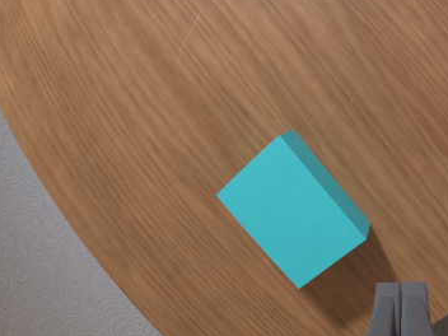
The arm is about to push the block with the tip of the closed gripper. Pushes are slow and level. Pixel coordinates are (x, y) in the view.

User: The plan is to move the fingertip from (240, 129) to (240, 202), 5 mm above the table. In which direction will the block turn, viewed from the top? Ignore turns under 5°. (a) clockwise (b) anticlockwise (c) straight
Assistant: b
